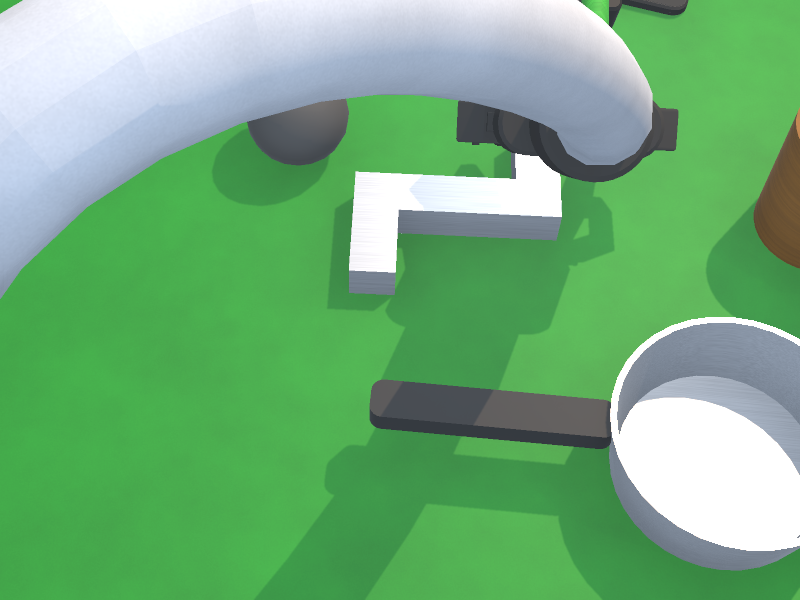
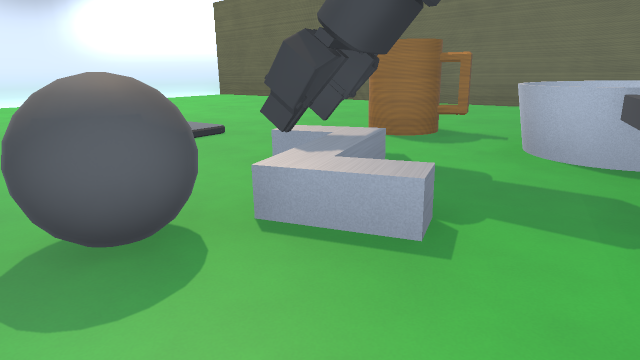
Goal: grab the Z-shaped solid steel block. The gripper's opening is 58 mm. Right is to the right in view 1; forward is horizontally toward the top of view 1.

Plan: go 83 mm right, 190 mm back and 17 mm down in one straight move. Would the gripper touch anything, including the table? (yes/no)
yes
